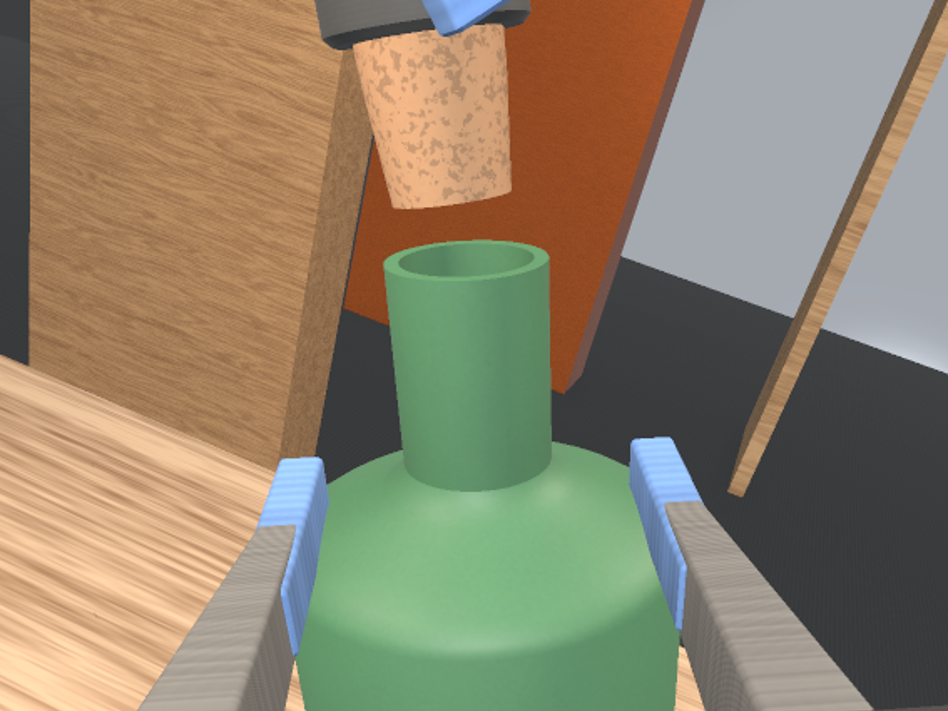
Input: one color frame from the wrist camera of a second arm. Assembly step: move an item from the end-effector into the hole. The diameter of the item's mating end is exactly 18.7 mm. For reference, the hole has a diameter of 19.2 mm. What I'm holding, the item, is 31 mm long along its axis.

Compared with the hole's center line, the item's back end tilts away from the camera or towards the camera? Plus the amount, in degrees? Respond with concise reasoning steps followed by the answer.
If it were straight, the item would be seen about 80° from end-on
It's seen about 84° from end-on
Its back end leans 84 - 80 = 4° away from the camera, so its tip points towards the camera
Answer: Away, 4°
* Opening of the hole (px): [466, 259]
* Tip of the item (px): [452, 198]
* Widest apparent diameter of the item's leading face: 119 px
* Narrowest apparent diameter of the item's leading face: 12 px
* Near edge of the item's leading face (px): [451, 204]
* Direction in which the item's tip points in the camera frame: [0.12, 0.90, 0.42]
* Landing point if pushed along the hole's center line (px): [456, 262]
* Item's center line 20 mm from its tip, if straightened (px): [441, 29]
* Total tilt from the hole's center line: 6°
